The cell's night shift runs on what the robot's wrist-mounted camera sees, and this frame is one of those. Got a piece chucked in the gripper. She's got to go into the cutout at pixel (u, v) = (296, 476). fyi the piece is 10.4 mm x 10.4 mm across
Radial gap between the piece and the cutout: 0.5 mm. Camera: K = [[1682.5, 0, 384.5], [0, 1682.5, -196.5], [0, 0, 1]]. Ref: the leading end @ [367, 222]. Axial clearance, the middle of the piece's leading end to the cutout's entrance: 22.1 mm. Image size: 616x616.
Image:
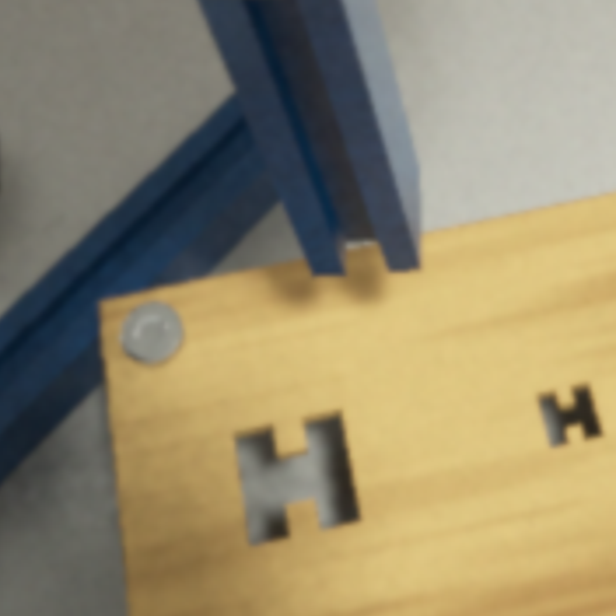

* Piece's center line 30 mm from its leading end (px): [316, 69]
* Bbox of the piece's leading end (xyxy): [313, 171, 421, 276]
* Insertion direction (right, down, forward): [0.06, 0.63, 0.77]
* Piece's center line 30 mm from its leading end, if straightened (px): [341, 64]
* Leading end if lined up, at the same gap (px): [270, 398]
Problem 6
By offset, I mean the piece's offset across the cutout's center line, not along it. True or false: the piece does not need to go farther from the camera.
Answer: True
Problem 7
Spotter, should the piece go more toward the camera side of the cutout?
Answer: Yes
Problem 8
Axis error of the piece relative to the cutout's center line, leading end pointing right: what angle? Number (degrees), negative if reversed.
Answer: 4
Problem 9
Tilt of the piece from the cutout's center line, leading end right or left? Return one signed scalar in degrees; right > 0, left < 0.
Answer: 4
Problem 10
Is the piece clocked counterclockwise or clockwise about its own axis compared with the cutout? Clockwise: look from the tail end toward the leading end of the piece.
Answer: Clockwise
